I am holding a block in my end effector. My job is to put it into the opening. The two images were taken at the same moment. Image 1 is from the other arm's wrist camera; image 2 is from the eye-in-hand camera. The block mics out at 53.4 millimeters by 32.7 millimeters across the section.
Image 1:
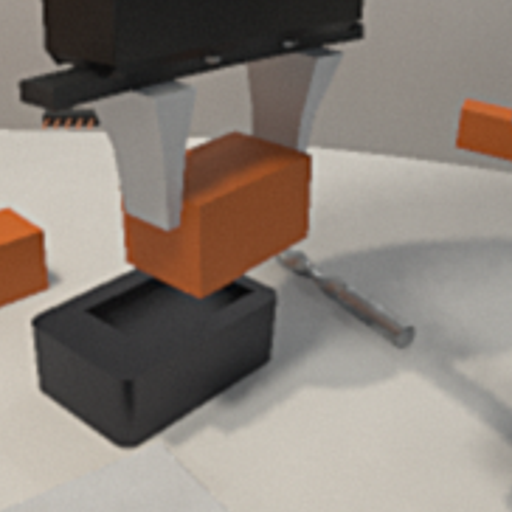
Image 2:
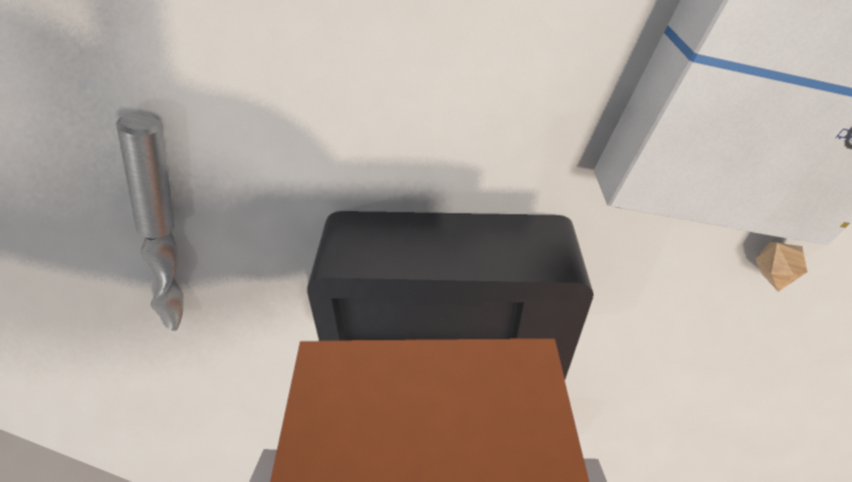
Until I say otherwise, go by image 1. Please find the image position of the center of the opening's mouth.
x=171, y=300
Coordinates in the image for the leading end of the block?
x=219, y=249
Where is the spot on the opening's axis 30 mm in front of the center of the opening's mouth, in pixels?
x=171, y=226
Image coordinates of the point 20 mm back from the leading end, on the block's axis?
x=219, y=193
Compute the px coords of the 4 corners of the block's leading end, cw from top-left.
x=125, y=263, x=234, y=209, x=308, y=237, x=200, y=299
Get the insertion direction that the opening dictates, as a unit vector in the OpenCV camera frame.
[0.02, 0.79, 0.61]
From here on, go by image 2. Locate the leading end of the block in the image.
x=427, y=381
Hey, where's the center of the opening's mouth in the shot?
x=427, y=336
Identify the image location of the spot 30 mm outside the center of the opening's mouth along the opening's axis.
x=424, y=429
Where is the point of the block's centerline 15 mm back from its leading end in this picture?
x=428, y=445
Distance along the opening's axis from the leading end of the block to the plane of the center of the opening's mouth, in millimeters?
30 mm
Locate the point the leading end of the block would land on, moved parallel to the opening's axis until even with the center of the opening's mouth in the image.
x=430, y=286
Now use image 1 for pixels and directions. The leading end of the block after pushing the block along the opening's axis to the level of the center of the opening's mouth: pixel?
x=216, y=325
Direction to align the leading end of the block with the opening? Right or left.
left
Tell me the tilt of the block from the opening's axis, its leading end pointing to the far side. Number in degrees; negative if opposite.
1
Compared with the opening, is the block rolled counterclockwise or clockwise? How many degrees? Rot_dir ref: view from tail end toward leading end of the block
0°
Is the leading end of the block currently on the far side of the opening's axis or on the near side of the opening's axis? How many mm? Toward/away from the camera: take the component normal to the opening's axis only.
near side, 16 mm
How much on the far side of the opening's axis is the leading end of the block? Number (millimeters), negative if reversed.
-16
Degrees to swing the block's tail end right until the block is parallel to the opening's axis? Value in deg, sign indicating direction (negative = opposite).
2
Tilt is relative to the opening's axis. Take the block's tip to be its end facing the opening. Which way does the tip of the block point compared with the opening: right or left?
Right
